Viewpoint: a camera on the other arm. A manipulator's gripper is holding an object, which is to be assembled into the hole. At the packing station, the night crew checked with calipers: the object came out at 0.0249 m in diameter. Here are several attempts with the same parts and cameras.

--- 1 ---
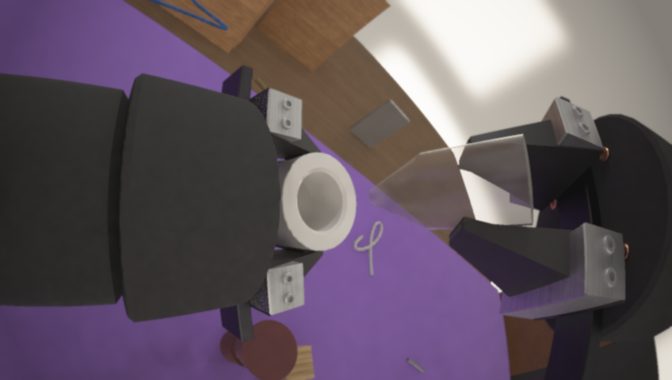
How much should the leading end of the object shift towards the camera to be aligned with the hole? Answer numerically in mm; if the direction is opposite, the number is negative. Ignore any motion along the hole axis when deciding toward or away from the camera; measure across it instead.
0.0
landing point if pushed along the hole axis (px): (323,201)

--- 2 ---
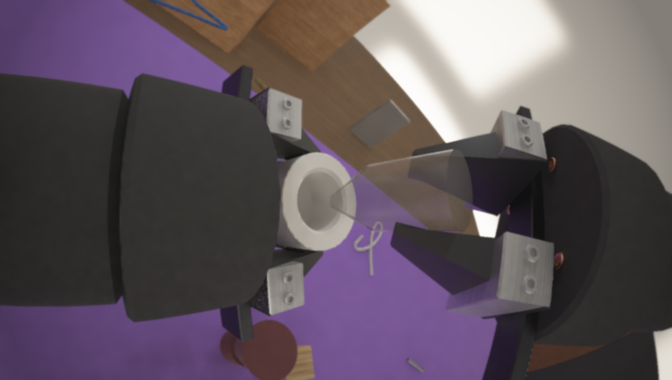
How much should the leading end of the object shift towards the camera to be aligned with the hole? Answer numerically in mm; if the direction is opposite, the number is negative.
0.0
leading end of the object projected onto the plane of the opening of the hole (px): (324,202)

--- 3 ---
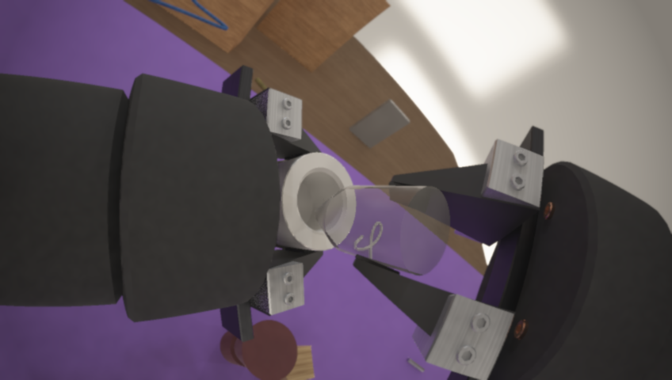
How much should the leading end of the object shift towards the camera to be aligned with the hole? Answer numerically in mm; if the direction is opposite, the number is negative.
-3.7
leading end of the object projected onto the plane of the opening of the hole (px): (318,213)
